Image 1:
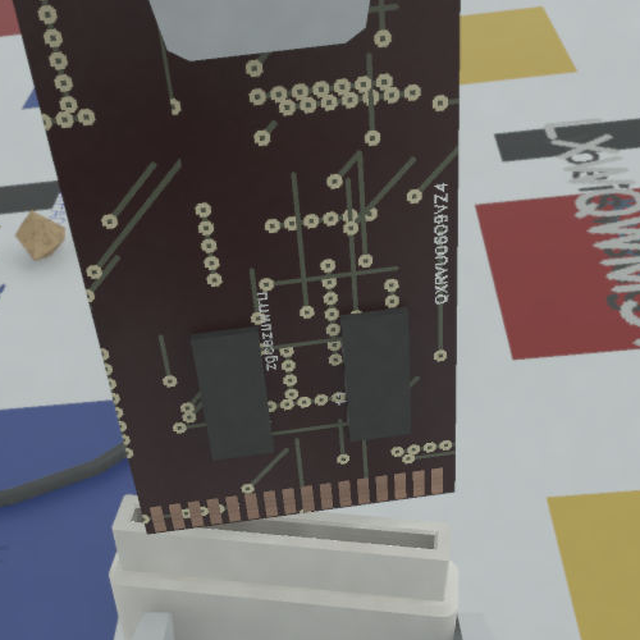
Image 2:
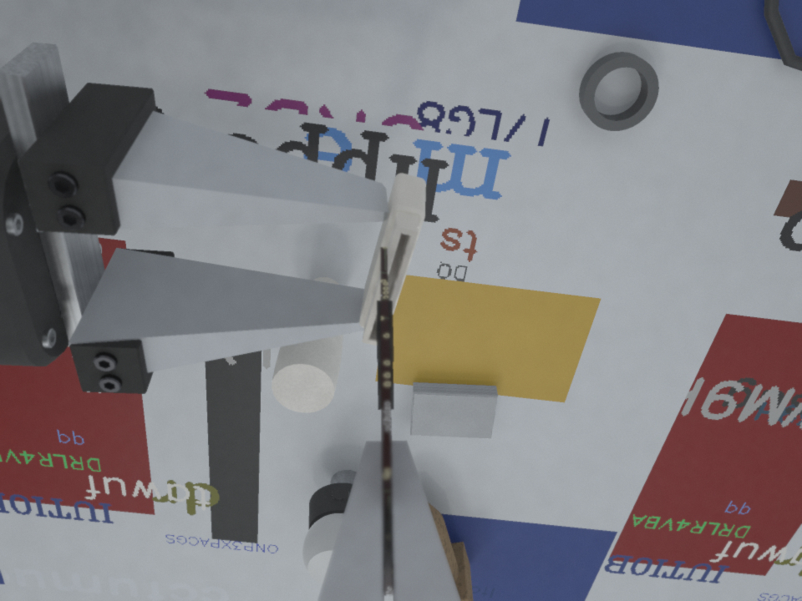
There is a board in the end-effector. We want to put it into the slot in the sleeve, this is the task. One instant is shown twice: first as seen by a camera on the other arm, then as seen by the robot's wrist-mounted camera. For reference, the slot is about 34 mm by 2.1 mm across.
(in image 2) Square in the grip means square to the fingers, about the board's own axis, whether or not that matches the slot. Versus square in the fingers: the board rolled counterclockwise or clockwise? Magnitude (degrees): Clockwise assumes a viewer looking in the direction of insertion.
0 degrees
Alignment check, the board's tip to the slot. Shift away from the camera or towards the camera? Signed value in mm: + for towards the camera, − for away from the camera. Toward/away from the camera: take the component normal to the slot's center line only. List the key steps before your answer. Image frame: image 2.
Image 2: tip at (384,305), slot at (388,290)
Image 1: tip at (301,509), slot at (281,526)
Let g be the gap along the axis, d the offset away from image 2's camera, and s the offset to the right in image 2
s ≈ -0.5 mm
In image 2 it looks 3.8 mm out along the axis: 0.6 g + 0.8 d = 3.8
In image 1 it looks 2.3 mm across the axis (right is positive): 1.0 d + 0.04 s = 2.3
Solving: g = 3.2 mm, d = 2.3 mm
Answer: 2.3
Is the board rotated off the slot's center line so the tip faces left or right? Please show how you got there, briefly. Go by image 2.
Tip at (384,305)
50 mm back along its center line: (386,459)
If it were straight, that would be at (367,469)
The difference has a component of 18.2 px right
At about 5.39 px/mm, that's 18.2 / 5.39 = 3.4 mm
Its tail end leans asin(3.4 / 50) = 4° that way, so its tip points left
Answer: left
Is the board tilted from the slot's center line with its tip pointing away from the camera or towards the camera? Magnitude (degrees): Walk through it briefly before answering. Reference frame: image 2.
Tip at (384,305)
50 mm back along its center line: (386,459)
If it were straight, that would be at (367,469)
The difference has a component of 10.7 px towards the camera
At about 3.42 px/mm, that's 10.7 / 3.42 = 3.1 mm
Its tail end leans asin(3.1 / 50) = 4° that way, so its tip points away from the camera
Answer: away, 4 degrees
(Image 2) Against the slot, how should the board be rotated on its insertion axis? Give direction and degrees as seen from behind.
Clockwise 14°
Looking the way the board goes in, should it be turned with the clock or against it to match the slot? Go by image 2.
With it
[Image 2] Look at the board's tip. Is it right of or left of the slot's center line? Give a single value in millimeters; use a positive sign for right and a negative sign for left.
-0.5
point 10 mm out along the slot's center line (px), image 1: (277,461)
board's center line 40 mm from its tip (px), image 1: (260,162)
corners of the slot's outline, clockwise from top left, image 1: (134,506), (435,533), (434,547), (129,519)
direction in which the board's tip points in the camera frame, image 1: [0.08, 0.80, 0.60]
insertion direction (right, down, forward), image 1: [0.01, 0.76, 0.65]
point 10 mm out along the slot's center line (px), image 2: (385,315)
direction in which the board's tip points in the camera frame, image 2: [-0.02, -0.56, 0.83]
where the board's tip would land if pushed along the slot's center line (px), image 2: (385,298)
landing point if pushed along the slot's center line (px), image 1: (302,529)
